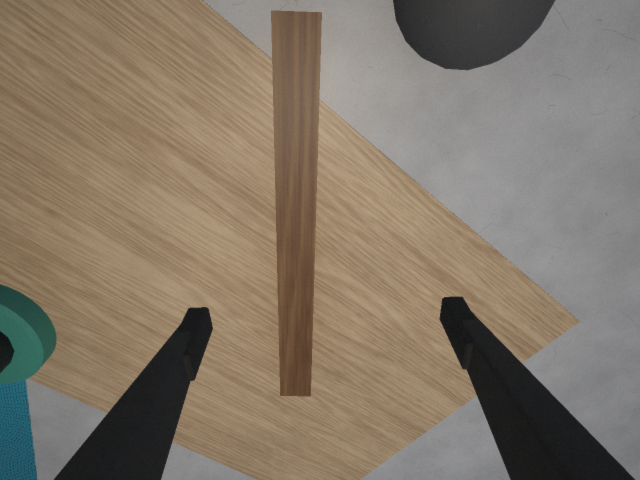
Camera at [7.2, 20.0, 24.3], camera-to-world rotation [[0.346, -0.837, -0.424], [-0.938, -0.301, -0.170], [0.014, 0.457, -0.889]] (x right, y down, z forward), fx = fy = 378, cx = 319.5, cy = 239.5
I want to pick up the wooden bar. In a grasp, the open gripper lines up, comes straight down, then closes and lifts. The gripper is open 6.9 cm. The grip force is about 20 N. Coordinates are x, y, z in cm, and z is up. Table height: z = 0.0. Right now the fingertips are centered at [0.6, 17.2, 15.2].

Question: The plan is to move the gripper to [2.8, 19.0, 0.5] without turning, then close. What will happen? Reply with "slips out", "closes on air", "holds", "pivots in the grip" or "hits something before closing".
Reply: holds

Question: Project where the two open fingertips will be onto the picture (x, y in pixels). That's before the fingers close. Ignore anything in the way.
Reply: [248, 129] and [360, 124]

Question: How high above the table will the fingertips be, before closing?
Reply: 0.5 cm
